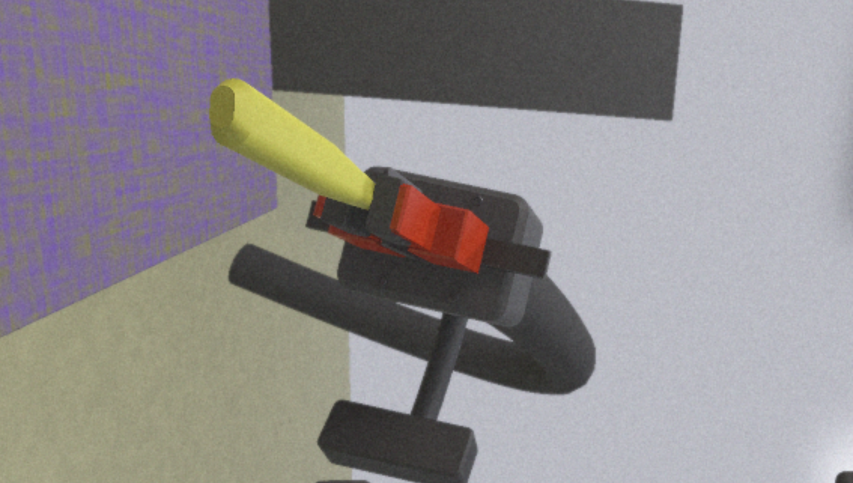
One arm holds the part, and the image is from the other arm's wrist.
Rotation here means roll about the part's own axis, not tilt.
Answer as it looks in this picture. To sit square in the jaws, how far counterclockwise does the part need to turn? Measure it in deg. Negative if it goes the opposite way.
-11.6
